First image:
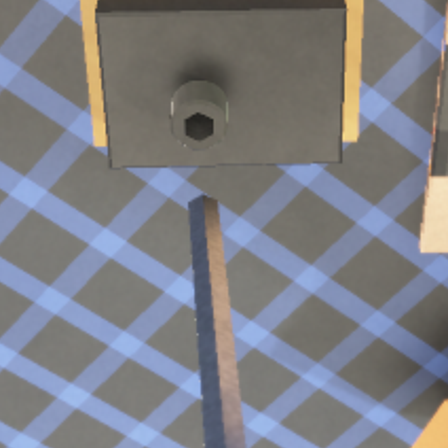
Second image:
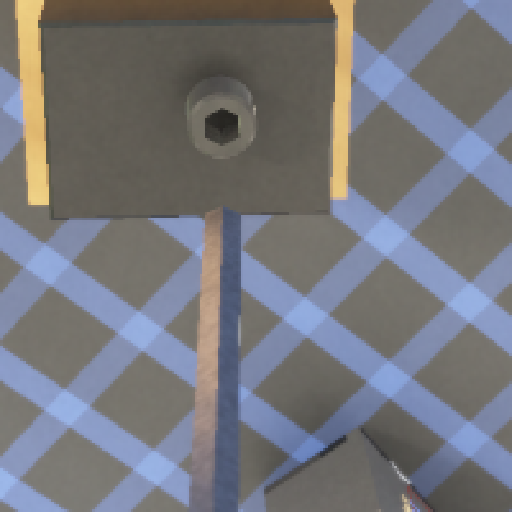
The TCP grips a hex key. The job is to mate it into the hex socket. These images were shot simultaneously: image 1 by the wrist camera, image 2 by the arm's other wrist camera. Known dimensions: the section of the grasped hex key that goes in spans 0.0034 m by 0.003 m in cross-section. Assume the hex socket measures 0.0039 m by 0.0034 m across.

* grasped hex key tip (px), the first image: (203, 207)
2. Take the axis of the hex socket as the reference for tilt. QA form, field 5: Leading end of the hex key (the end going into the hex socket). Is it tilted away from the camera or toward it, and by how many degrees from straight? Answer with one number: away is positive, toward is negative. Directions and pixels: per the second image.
-3.8°
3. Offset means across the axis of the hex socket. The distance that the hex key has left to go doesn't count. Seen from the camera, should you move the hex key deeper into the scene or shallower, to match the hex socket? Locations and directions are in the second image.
Shallower
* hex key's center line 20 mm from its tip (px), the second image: (218, 367)
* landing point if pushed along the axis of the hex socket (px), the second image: (213, 139)
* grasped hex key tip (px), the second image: (222, 222)
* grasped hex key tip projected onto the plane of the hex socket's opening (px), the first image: (206, 117)
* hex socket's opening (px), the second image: (222, 127)
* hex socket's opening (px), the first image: (198, 127)
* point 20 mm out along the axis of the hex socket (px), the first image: (194, 230)
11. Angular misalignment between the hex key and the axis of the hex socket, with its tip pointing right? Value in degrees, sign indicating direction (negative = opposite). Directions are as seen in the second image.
4.3
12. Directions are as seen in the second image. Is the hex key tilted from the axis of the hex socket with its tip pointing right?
yes
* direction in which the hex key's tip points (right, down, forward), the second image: [0.01, -0.46, 0.89]
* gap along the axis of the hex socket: 17.9 mm
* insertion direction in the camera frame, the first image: [-0.05, -0.52, 0.85]
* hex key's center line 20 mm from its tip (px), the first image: (214, 328)
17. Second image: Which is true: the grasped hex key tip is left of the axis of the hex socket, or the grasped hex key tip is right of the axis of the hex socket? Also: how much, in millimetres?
left, 1.0 mm
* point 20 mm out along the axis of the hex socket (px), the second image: (235, 219)
